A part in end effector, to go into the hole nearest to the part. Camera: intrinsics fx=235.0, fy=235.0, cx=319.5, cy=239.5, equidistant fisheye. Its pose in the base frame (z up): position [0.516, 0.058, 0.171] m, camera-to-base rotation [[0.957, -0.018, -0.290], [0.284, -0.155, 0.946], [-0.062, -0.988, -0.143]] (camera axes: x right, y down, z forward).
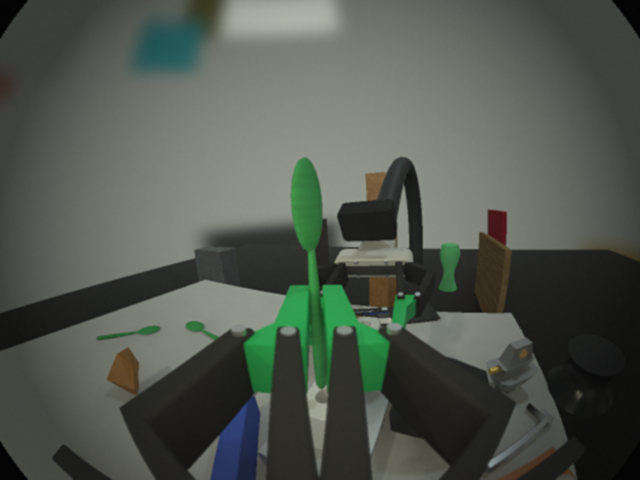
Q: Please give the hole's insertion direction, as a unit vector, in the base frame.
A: [0.00, 0.00, -1.00]
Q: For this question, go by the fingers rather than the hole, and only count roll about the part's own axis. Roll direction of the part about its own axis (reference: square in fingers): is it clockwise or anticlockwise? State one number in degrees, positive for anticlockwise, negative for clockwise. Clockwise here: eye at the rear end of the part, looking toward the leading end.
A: -25
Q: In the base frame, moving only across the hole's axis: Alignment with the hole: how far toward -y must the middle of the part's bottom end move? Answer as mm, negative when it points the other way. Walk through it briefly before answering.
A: Move to the right ≈ 1.1 mm, along [0.95, 0.33, 0.00]
Move further from the camera ≈ 2.1 mm, along [-0.33, 0.95, 0.00]
y: 1.1 × 0.33 + 2.1 × 0.95 = 2.4 mm
Answer: -2.4
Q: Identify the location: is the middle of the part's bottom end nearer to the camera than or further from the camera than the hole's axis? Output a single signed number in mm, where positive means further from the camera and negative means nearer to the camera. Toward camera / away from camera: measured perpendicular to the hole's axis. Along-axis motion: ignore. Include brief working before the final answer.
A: Leading end at (322, 386), hole at (324, 396)
Gap along the axis ≈ 10.7 mm
Pushed straight in, it lands at (323, 398)
Its miss has a component of 2.3 px nearer to the camera
Scale that way ≈ 1.12 px/mm
Offset = 2.3 / 1.12 = 2.1 mm
Answer: -2.1
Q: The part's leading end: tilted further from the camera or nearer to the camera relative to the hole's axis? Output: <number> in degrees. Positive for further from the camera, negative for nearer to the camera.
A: 0
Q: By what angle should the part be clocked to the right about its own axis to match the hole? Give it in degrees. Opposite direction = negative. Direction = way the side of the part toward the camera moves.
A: 0
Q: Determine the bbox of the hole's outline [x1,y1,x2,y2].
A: [314, 389, 334, 403]
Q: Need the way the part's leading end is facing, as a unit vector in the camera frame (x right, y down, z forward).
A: [0.06, 0.99, 0.14]
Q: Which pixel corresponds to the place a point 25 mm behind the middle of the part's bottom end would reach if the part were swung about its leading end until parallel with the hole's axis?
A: (319, 353)
